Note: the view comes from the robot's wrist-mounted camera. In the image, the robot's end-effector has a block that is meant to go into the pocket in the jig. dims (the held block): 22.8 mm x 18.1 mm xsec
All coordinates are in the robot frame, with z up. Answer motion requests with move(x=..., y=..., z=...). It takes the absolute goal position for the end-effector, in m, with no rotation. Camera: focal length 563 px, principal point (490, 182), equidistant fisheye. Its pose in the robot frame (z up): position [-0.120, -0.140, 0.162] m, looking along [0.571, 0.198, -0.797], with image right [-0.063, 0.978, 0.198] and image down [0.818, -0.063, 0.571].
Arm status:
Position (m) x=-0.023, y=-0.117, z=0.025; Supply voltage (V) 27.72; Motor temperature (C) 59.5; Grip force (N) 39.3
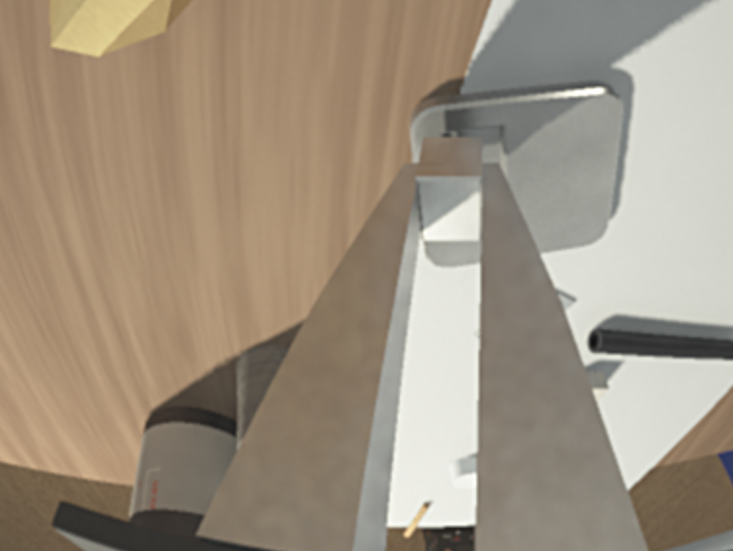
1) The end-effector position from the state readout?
x=-0.023, y=-0.117, z=0.025
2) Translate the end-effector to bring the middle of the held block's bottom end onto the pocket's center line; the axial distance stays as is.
move(x=-0.018, y=-0.109, z=0.025)
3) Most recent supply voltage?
27.72 V
